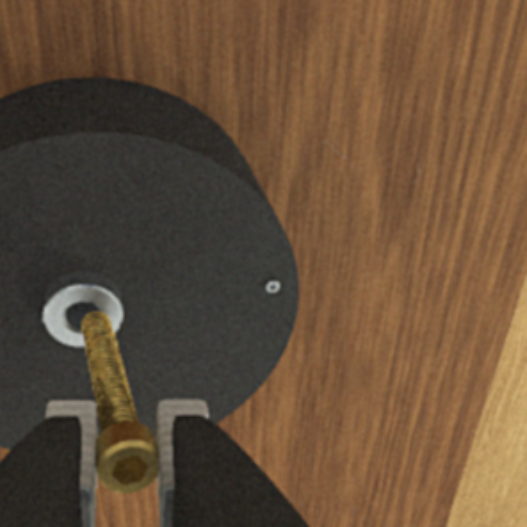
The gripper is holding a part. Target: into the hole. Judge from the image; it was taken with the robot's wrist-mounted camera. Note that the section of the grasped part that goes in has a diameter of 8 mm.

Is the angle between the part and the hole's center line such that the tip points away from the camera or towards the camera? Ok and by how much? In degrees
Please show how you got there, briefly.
If it were straight, the part would be seen about 40° from end-on
It's seen about 30° from end-on
Its back end leans 40 - 30 = 10° towards the camera, so its tip points away from the camera
Answer: 10° away
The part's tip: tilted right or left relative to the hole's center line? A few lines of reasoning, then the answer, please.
Tip at (96, 323)
50 mm back along its center line: (125, 449)
If it were straight, that would be at (105, 485)
The difference has a component of 21.0 px right
At about 5.08 px/mm, that's 21.0 / 5.08 = 4.1 mm
Its back end leans asin(4.1 / 50) = 5° that way, so its tip points left
Answer: Left
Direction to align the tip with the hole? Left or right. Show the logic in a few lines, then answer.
Tip at (96, 323), hole at (83, 317)
Gap along the axis ≈ 1.5 mm
Pushed straight in, it lands at (95, 319)
Its miss has a component of 12.4 px right
Scale that way ≈ 3.76 px/mm
Offset = 12.4 / 3.76 = 3.3 mm
Answer: Left
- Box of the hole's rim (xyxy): [65, 303, 101, 331]
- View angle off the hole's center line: 39°
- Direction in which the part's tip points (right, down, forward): [-0.17, -0.36, 0.92]
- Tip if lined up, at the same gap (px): (83, 321)
